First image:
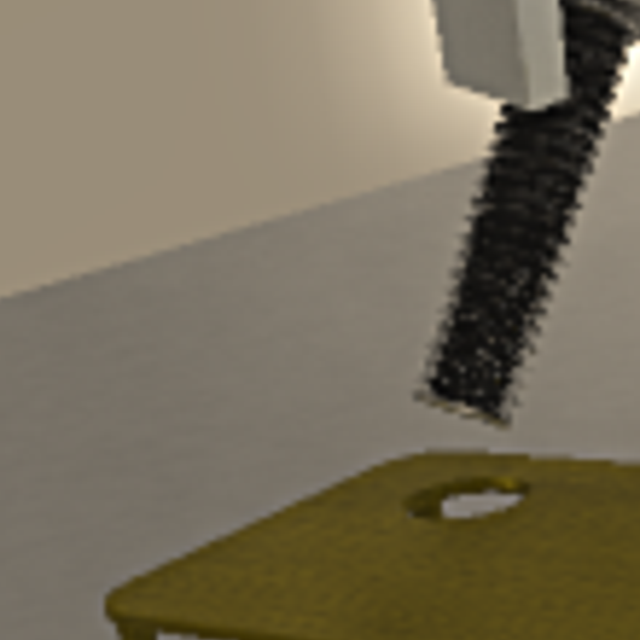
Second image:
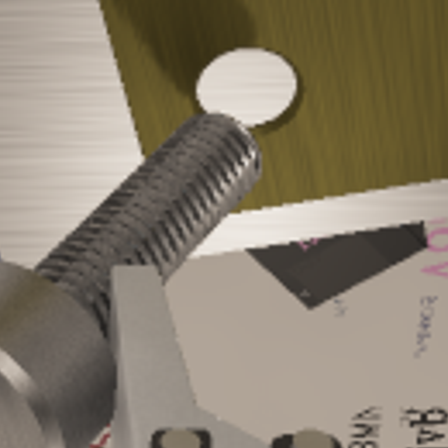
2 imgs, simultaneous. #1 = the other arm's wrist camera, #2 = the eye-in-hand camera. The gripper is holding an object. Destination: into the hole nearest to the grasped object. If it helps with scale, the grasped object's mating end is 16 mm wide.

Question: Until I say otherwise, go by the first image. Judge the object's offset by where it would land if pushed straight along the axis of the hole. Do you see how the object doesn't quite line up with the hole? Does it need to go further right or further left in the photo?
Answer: It needs to go further left.

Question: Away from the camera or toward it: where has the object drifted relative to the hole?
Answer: Away from it

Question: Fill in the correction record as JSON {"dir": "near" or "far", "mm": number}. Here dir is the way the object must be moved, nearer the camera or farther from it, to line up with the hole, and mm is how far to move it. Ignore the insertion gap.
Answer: {"dir": "near", "mm": 5.7}

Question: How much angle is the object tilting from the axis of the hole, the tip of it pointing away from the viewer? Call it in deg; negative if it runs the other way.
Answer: -15

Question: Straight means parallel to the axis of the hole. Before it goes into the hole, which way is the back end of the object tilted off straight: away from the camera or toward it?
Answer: The back end is tilted 15° away from the camera.
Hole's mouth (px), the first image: (465, 497)
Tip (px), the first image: (460, 414)
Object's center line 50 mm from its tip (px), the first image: (570, 64)
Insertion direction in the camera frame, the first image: [0.15, 0.89, 0.43]
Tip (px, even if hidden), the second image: (221, 151)
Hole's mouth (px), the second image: (246, 93)
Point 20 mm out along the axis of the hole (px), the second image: (252, 169)
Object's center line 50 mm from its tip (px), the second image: (57, 319)
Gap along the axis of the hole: 10.5 mm
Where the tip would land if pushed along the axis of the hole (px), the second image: (219, 112)
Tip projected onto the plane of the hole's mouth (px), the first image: (471, 485)
